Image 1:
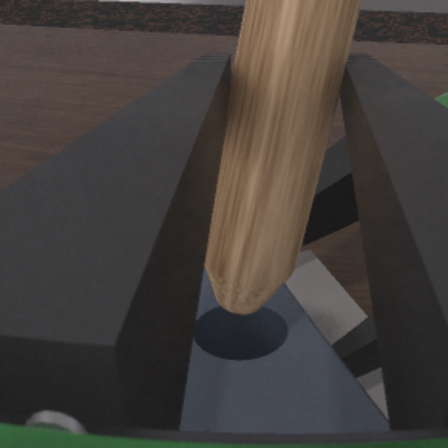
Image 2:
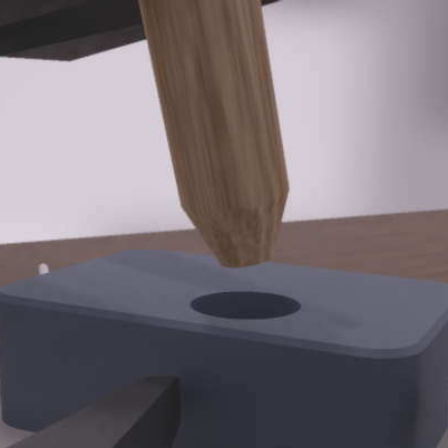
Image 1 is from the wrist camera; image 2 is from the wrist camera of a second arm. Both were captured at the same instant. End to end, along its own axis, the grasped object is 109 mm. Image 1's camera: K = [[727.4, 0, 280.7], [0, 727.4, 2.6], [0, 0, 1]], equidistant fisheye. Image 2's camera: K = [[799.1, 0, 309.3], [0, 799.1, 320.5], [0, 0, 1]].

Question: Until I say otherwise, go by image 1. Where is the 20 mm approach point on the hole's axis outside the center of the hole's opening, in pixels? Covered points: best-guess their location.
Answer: (238, 270)

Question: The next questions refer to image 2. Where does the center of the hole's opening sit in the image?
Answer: (245, 304)

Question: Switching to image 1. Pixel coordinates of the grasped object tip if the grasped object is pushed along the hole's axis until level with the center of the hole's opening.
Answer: (240, 330)

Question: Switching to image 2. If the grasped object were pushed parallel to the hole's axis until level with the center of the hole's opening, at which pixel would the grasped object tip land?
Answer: (245, 304)

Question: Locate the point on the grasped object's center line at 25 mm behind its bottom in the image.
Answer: (227, 150)

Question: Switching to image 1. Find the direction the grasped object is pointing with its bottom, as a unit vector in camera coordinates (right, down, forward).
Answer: [-0.19, 0.94, 0.27]

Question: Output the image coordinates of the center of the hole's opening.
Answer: (240, 330)

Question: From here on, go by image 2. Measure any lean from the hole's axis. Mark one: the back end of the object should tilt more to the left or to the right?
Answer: right

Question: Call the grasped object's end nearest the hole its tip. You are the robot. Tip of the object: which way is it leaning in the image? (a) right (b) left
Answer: a

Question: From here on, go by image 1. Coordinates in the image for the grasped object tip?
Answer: (239, 298)

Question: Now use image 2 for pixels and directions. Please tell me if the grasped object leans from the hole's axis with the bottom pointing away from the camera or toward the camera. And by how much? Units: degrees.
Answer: 5° away

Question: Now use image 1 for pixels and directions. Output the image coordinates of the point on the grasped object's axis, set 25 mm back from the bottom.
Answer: (255, 223)

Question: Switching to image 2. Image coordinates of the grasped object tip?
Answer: (246, 259)

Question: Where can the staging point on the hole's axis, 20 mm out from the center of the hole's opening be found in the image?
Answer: (247, 219)

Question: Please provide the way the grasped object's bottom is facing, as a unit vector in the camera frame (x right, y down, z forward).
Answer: [0.14, 0.92, 0.36]

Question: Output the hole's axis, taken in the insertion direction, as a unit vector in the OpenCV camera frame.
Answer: [-0.04, 0.96, 0.27]

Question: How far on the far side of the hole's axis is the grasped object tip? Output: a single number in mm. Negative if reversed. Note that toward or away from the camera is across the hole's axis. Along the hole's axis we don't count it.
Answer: -0.1

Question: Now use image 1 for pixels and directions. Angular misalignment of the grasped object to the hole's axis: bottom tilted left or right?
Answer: left
